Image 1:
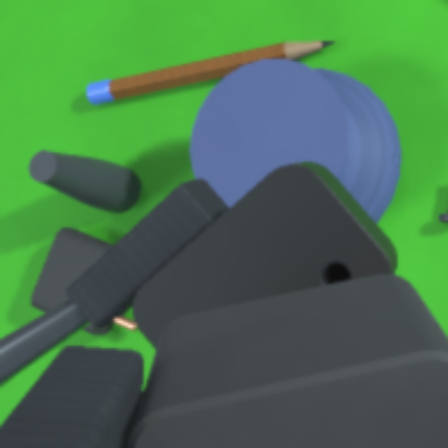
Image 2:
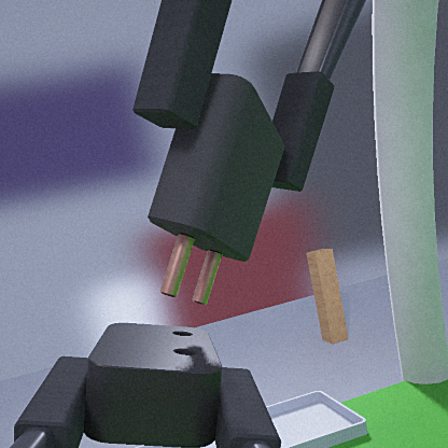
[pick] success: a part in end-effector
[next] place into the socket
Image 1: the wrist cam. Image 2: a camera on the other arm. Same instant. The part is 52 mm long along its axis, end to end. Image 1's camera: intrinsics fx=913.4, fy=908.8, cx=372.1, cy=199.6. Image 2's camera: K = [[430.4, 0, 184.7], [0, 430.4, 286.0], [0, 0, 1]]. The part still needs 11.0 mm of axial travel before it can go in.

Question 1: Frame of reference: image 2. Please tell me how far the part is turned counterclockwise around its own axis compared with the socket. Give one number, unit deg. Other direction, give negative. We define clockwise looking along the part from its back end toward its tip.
-31

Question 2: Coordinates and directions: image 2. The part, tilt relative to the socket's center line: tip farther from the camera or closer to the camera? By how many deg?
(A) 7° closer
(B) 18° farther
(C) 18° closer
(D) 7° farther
A

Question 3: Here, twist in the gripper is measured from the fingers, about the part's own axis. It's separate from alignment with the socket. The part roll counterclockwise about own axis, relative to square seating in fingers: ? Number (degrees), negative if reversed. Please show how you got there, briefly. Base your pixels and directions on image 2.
Across its tip, its midline runs from (177, 297) to (191, 301)
Square in the fingers, that would run from (179, 297) to (190, 301)
So it's rolled about 15° counterclockwise
Answer: 15

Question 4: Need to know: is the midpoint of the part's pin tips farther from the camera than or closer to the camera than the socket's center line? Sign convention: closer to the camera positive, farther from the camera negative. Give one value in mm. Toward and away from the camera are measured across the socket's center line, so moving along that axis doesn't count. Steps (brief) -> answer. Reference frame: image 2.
Image 2: tip at (184, 299), socket at (183, 341)
Image 1: tip at (290, 314), socket at (296, 311)
Let g be the gap along the axis, d the offset away from image 2's camera, and s the offset to the right in image 2
s ≈ -0.7 mm
In image 2 it looks 11.1 mm out along the axis: 0.97 g + 0.24 d = 11.1
In image 1 it looks 1.1 mm out along the axis: 0.26 g - 0.95 d + 0.16 s = 1.1
Solving: g = 11.0 mm, d = 1.7 mm
Answer: -1.7

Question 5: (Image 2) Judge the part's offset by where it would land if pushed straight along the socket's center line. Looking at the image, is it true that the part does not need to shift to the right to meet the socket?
No

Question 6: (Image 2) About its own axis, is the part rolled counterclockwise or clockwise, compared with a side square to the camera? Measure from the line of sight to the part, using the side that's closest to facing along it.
clockwise
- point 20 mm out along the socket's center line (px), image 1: (273, 335)
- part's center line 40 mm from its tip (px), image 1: (304, 409)
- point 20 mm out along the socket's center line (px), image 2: (190, 266)
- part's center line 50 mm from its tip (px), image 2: (241, 120)
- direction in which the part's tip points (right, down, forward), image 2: [-0.30, 0.95, 0.00]
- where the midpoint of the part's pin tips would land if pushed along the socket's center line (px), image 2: (181, 340)
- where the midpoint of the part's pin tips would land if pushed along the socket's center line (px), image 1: (301, 302)
